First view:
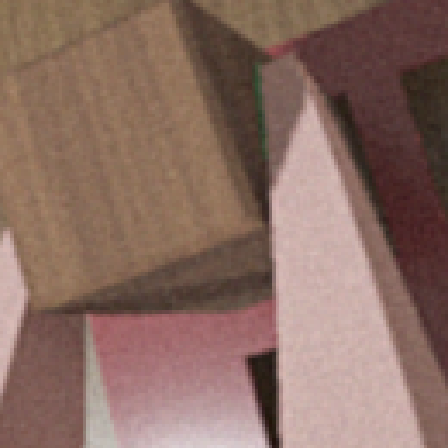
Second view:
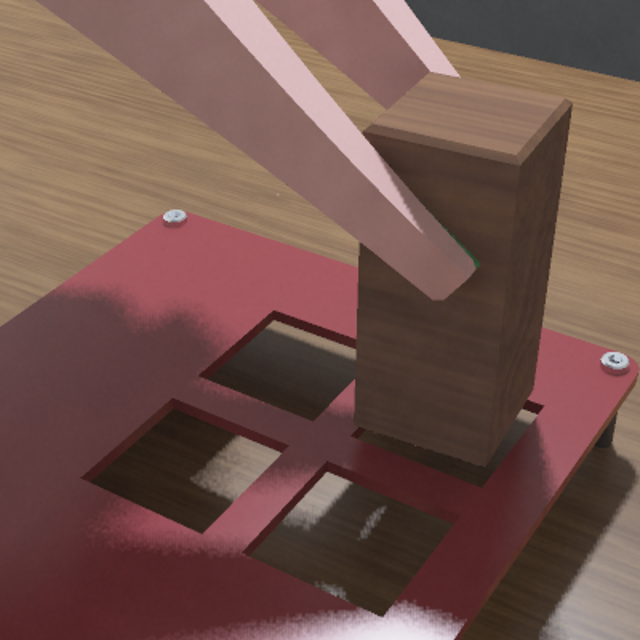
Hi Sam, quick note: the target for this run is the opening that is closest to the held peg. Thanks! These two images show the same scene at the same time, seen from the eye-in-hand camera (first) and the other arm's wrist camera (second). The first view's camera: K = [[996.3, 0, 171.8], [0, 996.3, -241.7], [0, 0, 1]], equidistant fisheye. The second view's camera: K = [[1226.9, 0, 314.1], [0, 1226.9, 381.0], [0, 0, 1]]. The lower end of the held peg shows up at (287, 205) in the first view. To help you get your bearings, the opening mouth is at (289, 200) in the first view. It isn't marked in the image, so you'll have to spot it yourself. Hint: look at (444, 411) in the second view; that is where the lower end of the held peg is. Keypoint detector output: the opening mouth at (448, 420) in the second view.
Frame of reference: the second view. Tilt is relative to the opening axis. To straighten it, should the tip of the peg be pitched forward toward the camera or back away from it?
The tip should be pitched back away from the camera.

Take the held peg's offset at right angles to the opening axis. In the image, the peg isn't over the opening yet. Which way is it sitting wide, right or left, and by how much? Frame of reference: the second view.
Left, 1.0 mm

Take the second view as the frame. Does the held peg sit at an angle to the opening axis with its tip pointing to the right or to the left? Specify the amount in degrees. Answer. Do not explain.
1° left

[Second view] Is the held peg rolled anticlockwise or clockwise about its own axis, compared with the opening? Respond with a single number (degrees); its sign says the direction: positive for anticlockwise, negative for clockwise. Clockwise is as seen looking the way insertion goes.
5

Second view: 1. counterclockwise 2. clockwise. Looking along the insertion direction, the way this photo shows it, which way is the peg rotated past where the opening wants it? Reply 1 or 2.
1

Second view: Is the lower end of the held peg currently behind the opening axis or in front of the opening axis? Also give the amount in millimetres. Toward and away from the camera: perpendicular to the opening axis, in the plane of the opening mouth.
0.5 mm behind
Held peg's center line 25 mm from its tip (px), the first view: (235, 191)
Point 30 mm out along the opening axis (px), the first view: (232, 180)
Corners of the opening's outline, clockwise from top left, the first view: (188, 147), (346, 91), (398, 254), (229, 306)
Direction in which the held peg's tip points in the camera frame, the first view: [0.41, 0.48, 0.78]
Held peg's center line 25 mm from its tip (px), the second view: (453, 312)
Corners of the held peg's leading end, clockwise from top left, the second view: (412, 362), (525, 395), (481, 466), (361, 428)
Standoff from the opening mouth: 1.9 mm
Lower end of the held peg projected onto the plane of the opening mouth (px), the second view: (444, 418)
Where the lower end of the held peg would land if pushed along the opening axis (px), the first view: (290, 206)

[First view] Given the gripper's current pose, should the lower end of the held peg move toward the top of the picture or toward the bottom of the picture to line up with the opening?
Up
